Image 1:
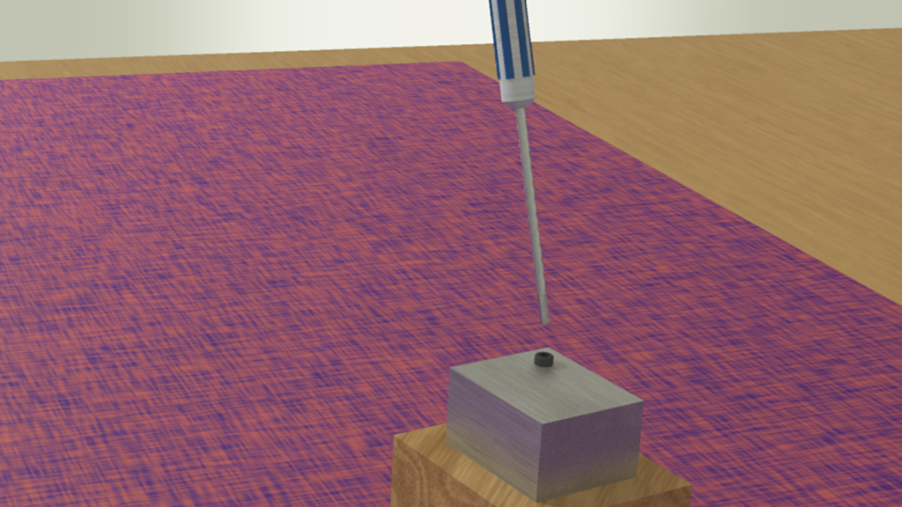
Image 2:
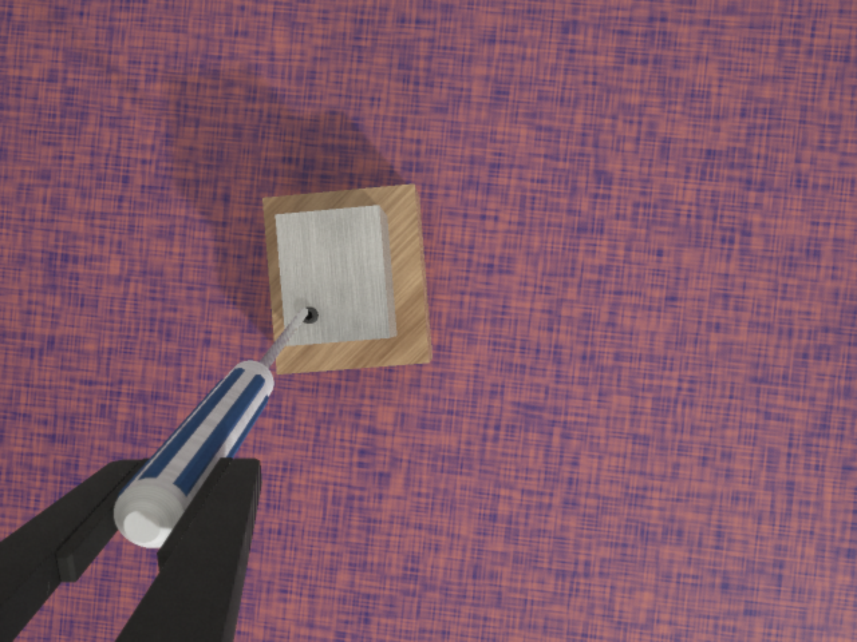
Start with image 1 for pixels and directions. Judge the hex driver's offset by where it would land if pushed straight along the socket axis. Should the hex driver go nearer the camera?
No
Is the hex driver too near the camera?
Yes
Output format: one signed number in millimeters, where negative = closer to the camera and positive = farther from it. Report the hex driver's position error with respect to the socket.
-2
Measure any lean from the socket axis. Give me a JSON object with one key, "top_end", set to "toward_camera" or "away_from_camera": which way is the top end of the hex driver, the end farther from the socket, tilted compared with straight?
{"top_end": "away_from_camera"}
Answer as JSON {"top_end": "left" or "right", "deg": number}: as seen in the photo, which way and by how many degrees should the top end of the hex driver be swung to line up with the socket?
{"top_end": "right", "deg": 11}
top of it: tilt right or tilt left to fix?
right
